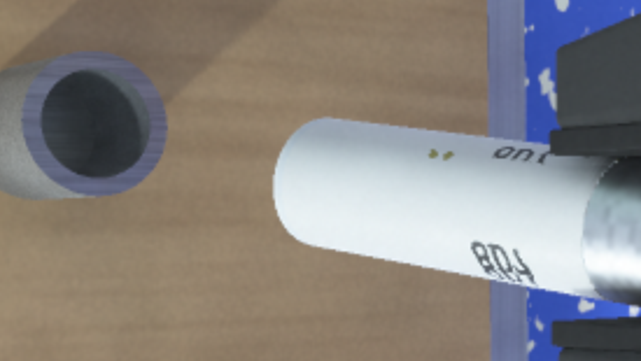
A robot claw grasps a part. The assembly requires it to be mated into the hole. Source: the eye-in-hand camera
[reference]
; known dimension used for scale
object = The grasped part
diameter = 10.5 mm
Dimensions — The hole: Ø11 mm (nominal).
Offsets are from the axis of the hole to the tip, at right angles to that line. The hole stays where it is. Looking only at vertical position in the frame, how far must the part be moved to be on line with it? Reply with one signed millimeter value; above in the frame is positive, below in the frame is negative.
+7.2 mm
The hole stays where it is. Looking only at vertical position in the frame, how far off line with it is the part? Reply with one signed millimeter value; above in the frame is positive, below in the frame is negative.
-7.2 mm
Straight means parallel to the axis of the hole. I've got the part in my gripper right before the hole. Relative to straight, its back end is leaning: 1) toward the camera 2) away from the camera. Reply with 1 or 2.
2
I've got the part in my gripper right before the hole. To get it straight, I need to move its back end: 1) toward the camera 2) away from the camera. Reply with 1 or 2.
1
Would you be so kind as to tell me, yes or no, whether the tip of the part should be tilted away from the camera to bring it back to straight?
Yes
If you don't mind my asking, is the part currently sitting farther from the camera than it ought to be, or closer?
farther
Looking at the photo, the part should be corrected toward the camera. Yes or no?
Yes
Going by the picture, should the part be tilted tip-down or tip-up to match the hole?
tip-down
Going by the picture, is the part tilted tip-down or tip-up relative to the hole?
tip-up
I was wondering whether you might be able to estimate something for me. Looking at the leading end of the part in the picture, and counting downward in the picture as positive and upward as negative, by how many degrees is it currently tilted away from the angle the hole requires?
-9°
